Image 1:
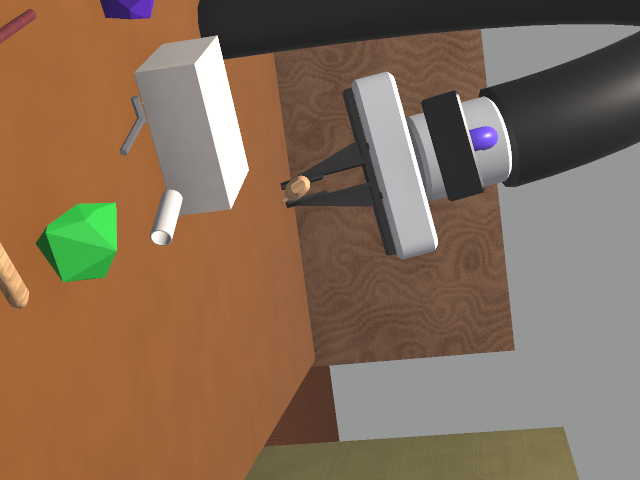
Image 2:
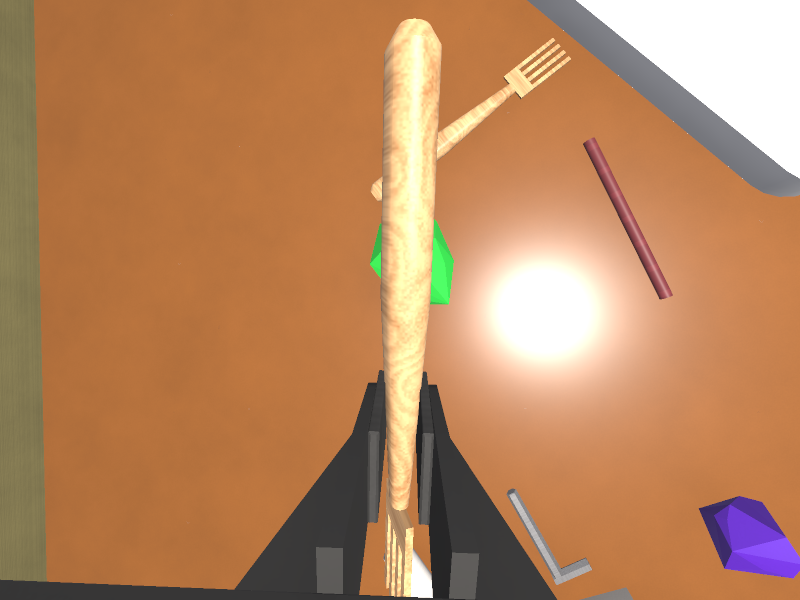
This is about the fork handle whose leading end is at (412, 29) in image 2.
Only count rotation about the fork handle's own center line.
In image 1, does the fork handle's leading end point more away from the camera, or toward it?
Toward
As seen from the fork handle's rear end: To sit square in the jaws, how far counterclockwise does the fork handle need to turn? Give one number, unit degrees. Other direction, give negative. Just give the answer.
18
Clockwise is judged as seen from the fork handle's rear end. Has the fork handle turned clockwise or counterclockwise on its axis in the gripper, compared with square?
Clockwise
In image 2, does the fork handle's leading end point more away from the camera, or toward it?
Away
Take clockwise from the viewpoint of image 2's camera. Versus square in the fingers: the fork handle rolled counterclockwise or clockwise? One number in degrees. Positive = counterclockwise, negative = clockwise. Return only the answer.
-18
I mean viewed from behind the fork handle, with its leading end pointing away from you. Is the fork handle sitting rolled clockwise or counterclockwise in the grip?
Clockwise
